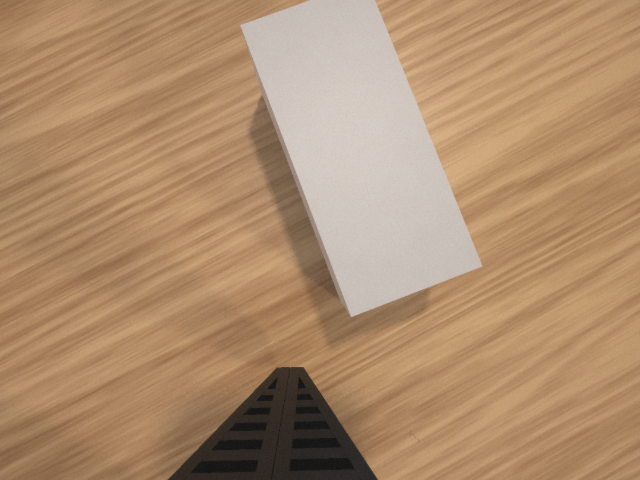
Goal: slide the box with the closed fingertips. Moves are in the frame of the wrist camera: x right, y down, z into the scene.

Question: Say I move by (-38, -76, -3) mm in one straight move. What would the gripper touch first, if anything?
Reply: Nothing
